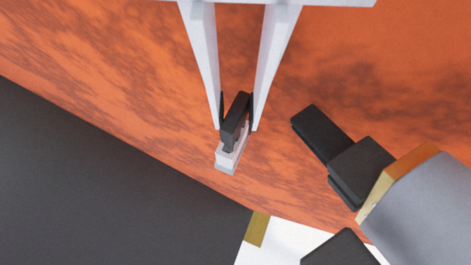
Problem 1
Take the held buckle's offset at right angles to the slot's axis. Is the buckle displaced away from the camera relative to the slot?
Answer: No
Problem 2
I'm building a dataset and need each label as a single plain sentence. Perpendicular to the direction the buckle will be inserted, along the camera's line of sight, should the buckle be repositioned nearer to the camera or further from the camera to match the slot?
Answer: It should be repositioned further from the camera.
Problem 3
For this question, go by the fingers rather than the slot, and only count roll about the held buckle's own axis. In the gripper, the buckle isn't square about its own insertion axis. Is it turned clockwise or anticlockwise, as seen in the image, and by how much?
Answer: clockwise, 23°
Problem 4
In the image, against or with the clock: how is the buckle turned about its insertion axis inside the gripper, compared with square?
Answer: with the clock
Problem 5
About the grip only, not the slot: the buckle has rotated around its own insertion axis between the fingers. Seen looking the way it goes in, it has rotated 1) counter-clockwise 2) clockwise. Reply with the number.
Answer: 2
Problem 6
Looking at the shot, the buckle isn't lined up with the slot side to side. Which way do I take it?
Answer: Left
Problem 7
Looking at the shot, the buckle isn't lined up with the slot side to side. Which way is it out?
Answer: Right
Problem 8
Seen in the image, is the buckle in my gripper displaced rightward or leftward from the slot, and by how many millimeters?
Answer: Rightward, 2.2 mm
